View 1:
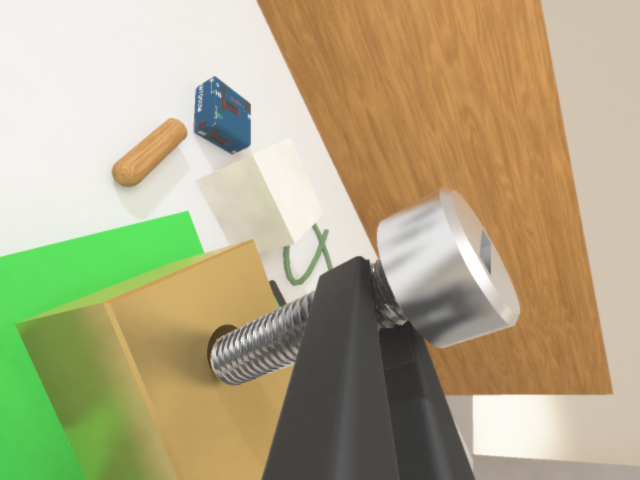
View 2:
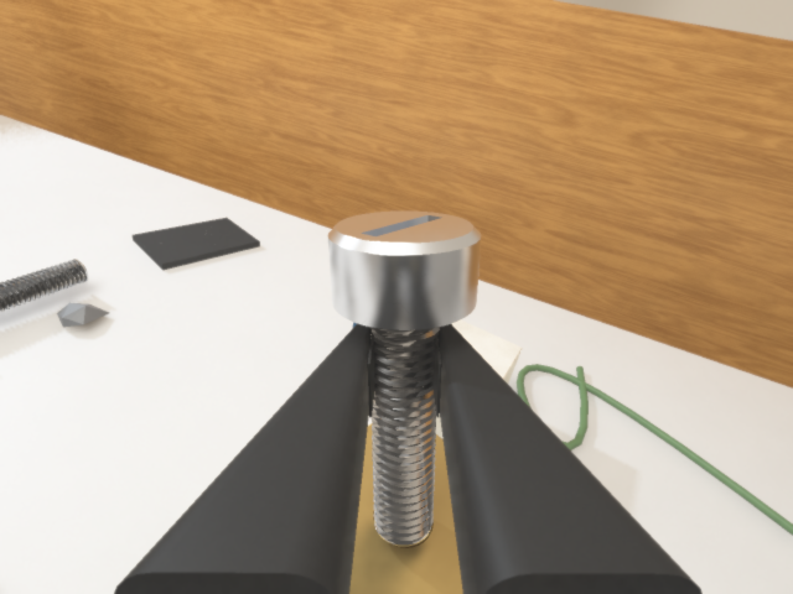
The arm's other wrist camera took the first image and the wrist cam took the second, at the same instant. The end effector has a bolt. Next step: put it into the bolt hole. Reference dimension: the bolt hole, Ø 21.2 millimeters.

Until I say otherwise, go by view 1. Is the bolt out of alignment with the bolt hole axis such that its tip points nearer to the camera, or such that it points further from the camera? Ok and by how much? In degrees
5 deg further
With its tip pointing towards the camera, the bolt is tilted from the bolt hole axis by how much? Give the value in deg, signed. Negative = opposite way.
-5
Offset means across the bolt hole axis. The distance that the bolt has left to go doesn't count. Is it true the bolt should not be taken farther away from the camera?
No
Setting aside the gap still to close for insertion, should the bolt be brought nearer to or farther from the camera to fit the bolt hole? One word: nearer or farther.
farther
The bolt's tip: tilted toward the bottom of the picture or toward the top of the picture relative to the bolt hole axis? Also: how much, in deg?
13 deg down
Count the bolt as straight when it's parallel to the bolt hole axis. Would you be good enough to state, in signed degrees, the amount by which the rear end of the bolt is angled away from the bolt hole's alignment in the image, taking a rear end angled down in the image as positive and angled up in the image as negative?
-13°
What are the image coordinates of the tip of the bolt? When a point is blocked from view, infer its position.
[230, 360]
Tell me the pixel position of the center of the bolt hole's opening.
[228, 351]
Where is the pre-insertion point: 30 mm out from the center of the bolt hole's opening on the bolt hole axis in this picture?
[287, 345]
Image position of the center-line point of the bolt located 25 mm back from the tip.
[275, 340]
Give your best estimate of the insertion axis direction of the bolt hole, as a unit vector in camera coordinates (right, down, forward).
[-0.84, 0.22, 0.49]
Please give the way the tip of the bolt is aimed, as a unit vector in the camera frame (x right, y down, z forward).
[-0.76, 0.44, 0.49]
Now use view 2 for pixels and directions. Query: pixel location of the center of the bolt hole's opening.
[403, 517]
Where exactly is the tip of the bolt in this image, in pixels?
[403, 521]
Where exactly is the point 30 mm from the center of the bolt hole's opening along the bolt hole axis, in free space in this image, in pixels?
[419, 462]
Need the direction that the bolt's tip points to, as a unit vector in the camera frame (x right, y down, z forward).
[0.00, 0.92, 0.38]
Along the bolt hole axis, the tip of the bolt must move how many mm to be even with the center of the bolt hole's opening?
3.6 mm
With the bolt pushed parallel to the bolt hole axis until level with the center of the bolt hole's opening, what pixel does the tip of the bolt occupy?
[401, 527]
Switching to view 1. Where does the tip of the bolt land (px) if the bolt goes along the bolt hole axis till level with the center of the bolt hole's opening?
[224, 360]
